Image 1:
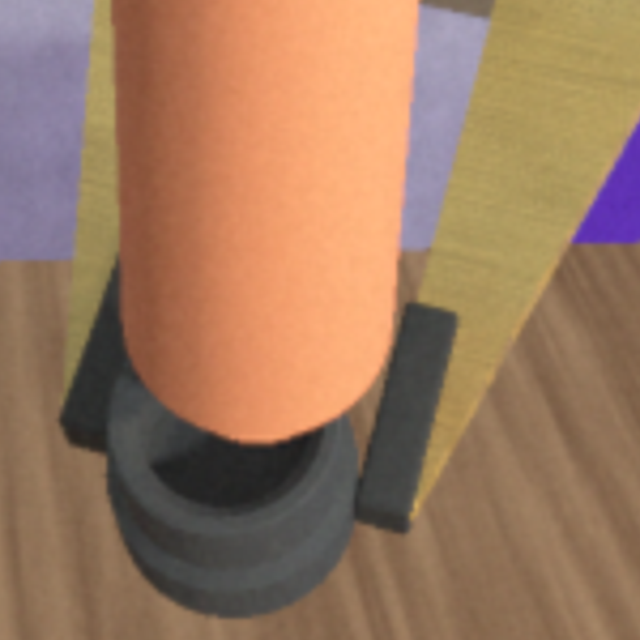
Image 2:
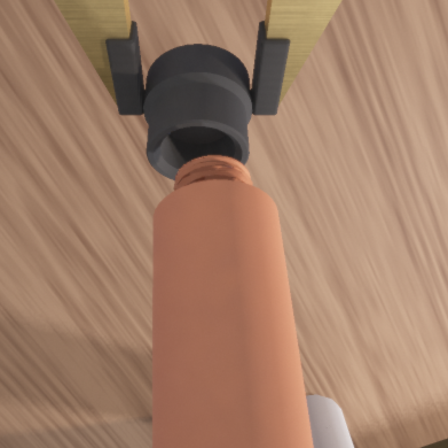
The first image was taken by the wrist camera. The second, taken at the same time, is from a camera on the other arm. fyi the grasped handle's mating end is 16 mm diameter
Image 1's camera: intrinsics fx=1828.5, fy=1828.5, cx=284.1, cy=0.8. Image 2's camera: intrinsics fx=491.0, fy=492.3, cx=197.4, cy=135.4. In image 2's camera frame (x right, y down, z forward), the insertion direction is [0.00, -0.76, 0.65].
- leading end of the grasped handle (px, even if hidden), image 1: [256, 366]
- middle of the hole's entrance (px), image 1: [223, 417]
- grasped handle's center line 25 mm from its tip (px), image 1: [259, 222]
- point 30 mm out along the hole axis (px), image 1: [199, 281]
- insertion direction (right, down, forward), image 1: [0.04, 0.56, 0.83]
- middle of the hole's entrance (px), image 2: [197, 155]
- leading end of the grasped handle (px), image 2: [212, 180]
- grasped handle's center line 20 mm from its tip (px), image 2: [218, 267]
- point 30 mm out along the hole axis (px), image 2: [197, 288]
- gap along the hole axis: 0.82 cm
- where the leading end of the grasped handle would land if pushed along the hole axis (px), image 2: [211, 148]
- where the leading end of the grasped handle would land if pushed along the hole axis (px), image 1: [260, 400]
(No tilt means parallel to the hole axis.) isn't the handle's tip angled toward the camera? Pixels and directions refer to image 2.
no
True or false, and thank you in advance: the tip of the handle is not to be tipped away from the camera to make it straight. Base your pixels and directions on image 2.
True
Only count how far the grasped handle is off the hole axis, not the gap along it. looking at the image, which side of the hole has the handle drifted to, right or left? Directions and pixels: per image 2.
right
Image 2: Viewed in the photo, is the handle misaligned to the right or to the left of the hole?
Right
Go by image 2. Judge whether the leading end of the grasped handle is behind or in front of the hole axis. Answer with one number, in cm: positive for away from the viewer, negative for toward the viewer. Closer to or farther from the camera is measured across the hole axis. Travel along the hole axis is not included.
-0.25
